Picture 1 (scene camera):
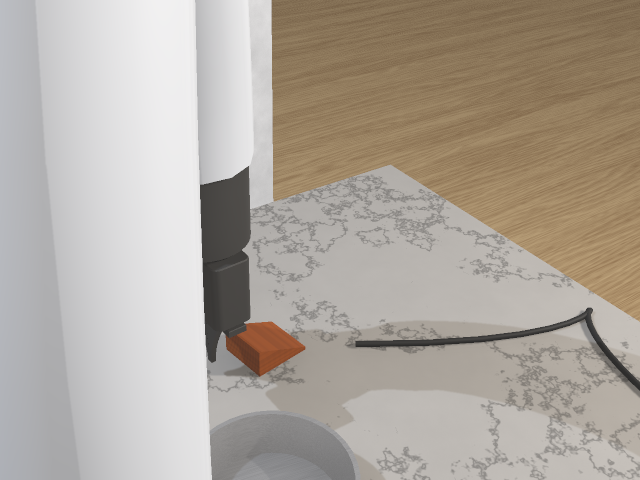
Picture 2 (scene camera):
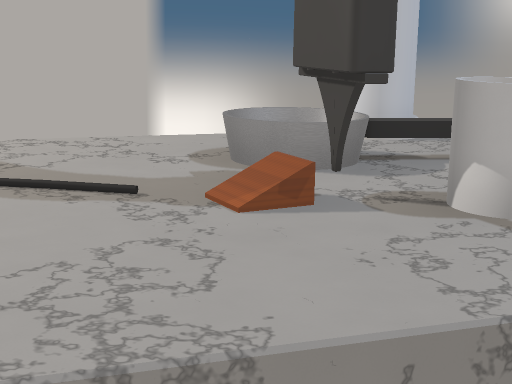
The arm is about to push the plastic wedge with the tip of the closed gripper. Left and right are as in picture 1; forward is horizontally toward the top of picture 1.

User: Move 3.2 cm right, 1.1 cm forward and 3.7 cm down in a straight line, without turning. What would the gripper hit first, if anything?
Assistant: The table
